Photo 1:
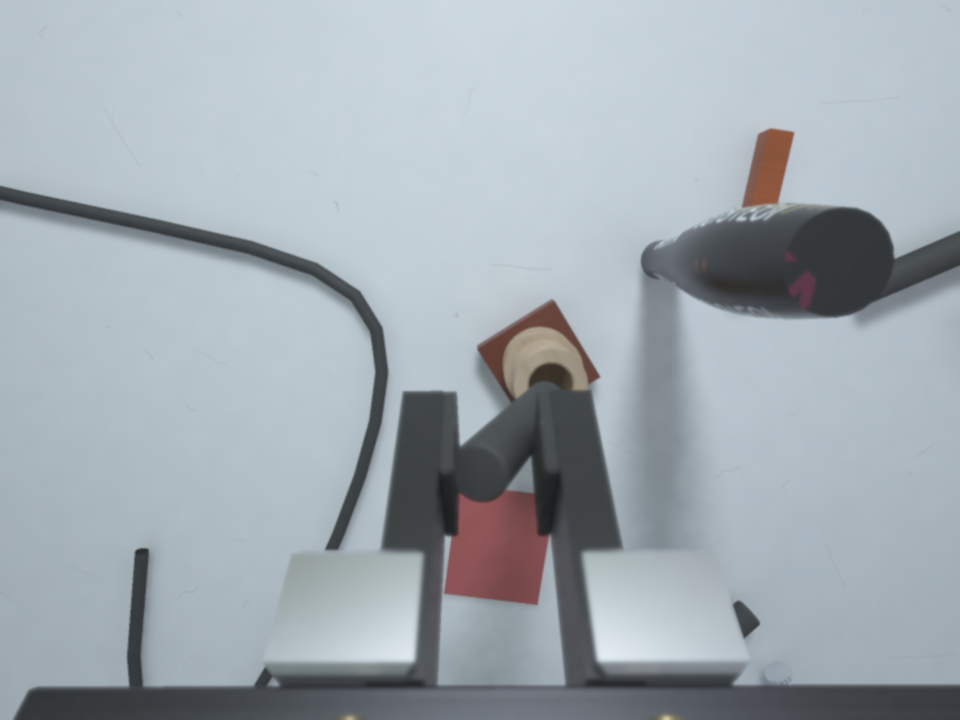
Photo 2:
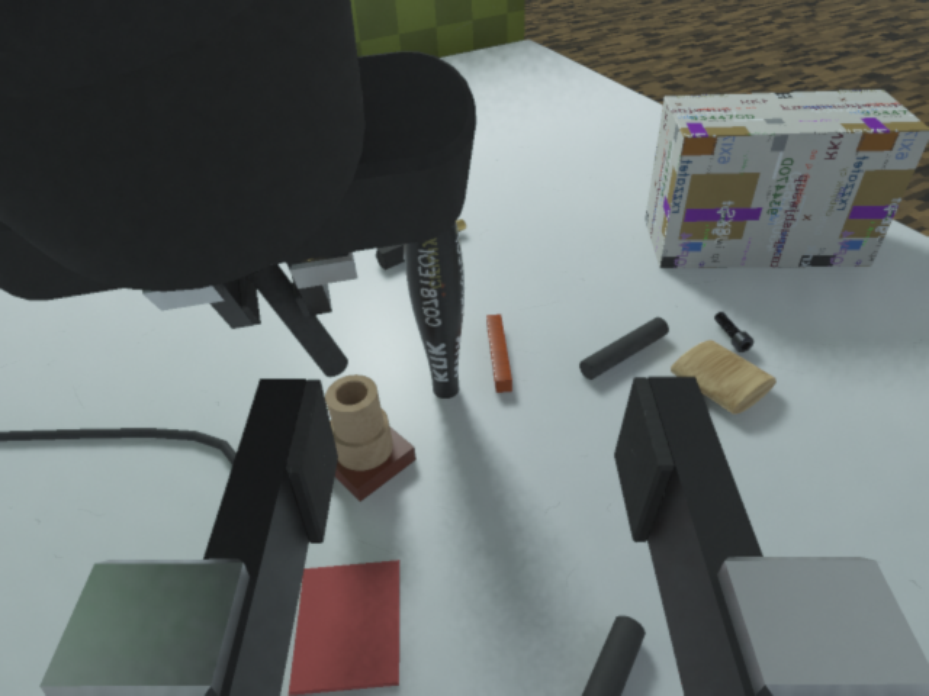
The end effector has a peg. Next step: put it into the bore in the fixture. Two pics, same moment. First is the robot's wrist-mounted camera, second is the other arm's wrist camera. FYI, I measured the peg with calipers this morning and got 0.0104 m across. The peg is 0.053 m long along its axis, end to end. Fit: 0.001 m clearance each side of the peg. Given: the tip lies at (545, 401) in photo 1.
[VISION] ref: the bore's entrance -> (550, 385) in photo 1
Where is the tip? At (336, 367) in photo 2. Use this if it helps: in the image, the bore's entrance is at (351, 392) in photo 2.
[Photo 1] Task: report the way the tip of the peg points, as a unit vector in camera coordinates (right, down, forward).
[0.32, -0.16, 0.93]
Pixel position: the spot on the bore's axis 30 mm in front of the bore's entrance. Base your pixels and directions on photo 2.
(337, 334)
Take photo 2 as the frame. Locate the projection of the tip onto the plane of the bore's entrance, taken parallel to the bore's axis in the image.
(343, 395)
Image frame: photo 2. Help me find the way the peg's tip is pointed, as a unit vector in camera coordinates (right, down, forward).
[0.37, 0.67, 0.65]
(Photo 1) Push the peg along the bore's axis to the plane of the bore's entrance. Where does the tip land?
(540, 387)
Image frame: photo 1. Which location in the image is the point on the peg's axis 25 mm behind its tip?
(520, 428)
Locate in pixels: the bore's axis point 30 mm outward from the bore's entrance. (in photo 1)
(566, 415)
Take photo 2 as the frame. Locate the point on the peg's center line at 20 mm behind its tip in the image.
(309, 331)
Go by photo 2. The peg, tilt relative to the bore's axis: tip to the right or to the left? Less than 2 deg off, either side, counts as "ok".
Right
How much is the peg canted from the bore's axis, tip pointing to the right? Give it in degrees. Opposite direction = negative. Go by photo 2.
18
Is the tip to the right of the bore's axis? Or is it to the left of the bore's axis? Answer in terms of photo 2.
Left
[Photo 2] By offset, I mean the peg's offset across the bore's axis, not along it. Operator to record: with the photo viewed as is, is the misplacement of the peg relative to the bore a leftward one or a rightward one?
Leftward
